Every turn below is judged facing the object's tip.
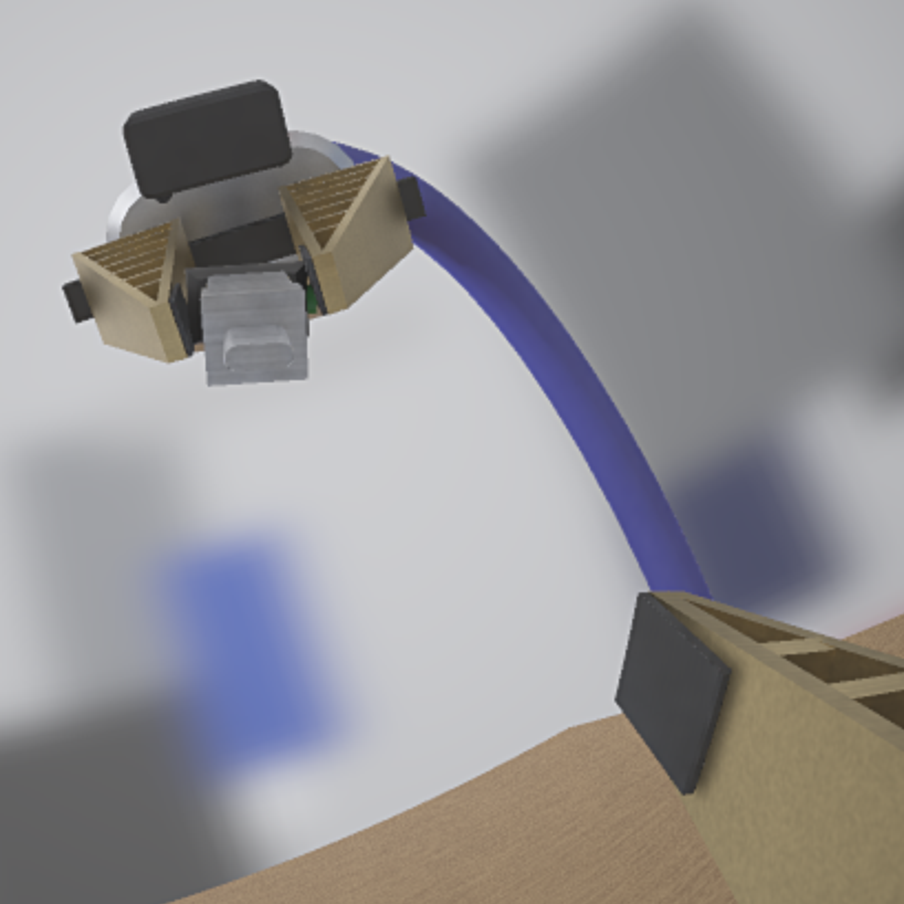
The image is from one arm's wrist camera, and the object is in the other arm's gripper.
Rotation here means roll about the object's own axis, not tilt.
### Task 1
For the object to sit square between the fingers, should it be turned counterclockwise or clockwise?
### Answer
counterclockwise
